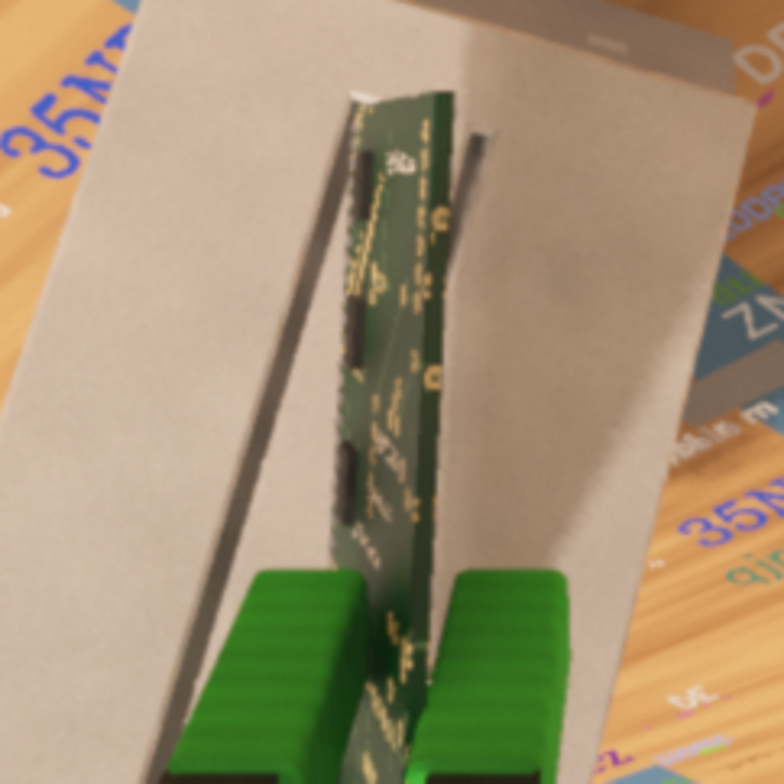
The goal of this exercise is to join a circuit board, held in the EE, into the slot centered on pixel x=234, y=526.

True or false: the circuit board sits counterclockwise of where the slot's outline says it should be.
True.

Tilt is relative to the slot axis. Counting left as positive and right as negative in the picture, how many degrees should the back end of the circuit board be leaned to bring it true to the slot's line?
6°

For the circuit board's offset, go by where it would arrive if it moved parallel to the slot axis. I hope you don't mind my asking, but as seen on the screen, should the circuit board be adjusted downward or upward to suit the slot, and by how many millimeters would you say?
Upward, 2.5 mm

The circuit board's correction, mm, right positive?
-10.3 mm
